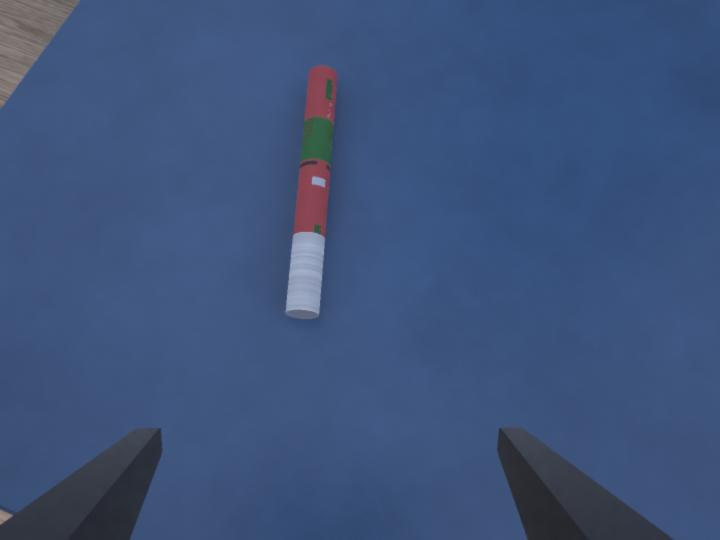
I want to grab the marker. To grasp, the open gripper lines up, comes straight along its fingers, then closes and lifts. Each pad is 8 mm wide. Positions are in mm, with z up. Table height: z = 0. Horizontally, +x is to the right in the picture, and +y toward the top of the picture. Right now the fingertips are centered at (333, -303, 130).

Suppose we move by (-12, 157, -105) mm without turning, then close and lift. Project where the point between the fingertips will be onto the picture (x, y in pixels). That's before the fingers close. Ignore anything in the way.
(313, 137)

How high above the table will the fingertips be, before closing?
25 mm

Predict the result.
The fingers miss it, and close on air.
